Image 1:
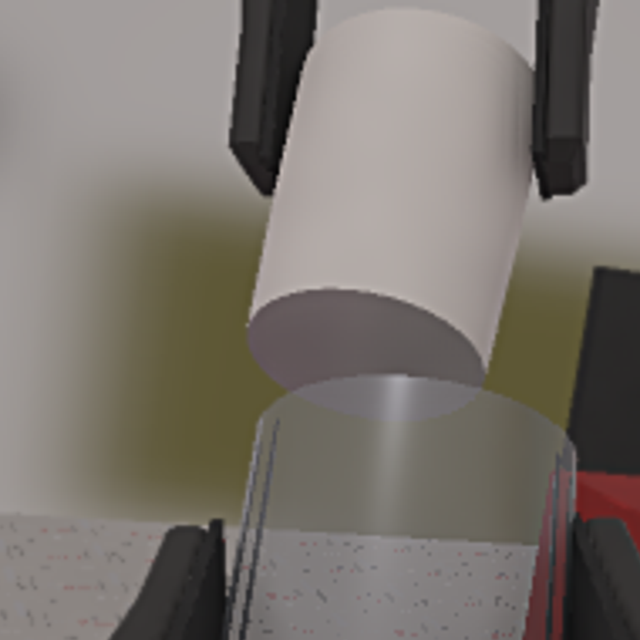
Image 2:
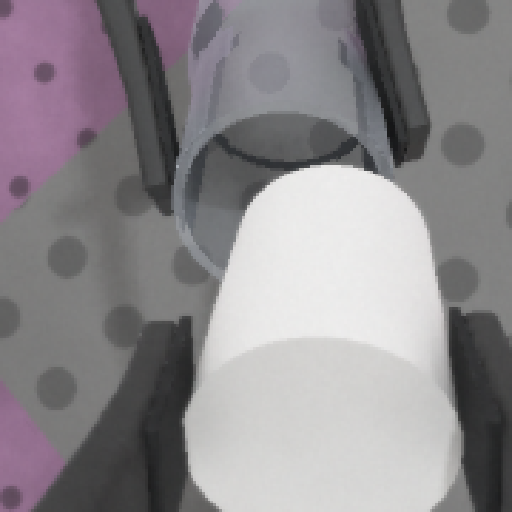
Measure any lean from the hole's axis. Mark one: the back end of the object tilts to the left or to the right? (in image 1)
right
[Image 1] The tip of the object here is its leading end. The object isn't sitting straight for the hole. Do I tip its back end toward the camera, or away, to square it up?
Toward
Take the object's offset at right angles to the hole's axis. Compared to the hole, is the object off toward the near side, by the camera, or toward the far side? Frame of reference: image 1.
Toward the far side, 2 mm.
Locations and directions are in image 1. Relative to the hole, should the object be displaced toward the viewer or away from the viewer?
Toward the viewer
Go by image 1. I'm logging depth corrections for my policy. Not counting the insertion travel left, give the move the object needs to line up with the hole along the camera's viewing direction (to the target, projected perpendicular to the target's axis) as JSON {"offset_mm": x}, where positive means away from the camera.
{"offset_mm": -2}
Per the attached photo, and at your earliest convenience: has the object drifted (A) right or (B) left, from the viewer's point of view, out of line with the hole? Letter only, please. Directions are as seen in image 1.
B
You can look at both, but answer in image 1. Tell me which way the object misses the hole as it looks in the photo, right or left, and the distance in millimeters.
Left, 6 millimeters
